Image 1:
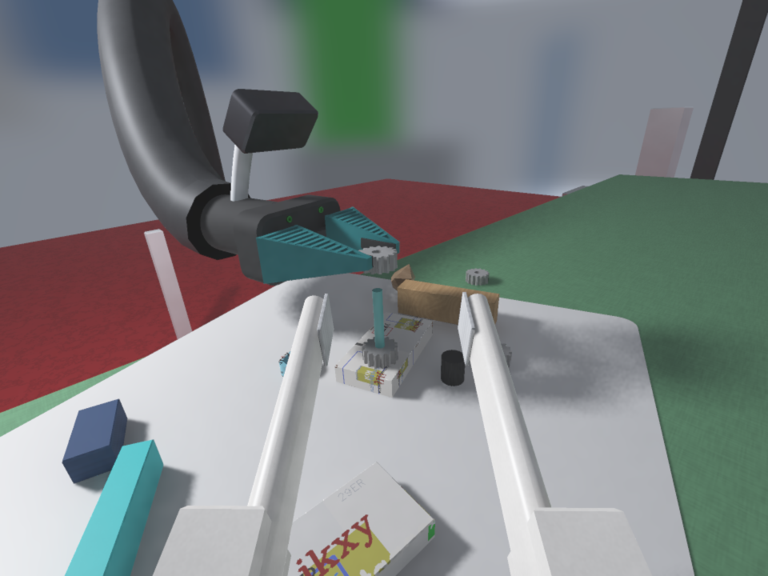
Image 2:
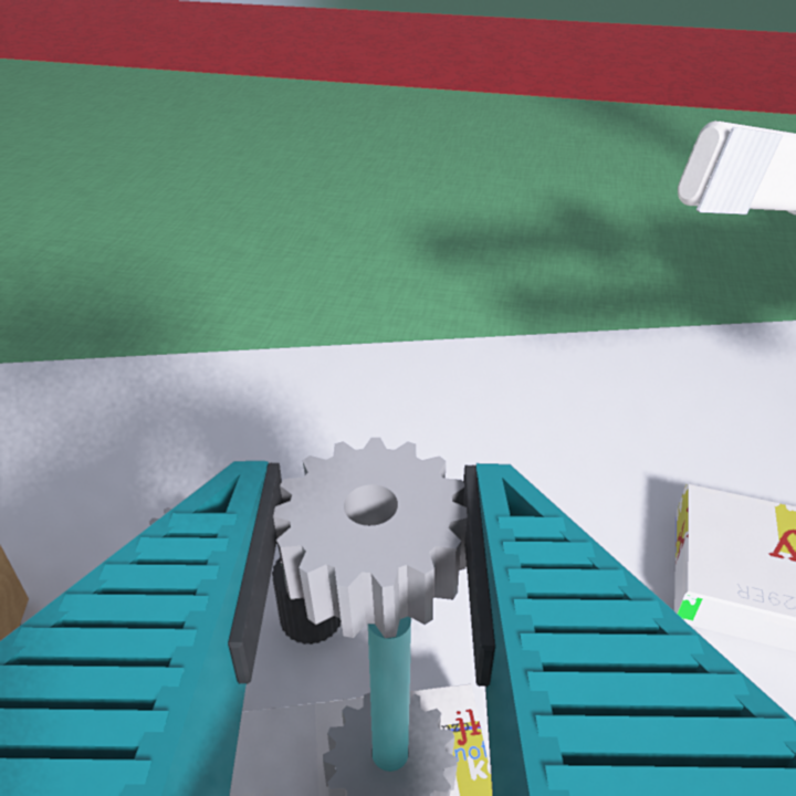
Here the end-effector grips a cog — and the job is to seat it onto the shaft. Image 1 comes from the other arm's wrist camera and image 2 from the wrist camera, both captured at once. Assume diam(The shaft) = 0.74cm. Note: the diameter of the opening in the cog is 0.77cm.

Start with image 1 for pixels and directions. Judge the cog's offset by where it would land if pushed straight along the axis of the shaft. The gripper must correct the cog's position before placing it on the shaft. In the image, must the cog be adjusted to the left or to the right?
To the left

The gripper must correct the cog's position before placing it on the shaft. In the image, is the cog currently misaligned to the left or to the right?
To the right

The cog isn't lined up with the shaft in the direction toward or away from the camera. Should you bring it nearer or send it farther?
Nearer

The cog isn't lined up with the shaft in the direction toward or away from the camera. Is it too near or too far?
Too far

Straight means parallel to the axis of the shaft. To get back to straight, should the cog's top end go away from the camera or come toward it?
Toward
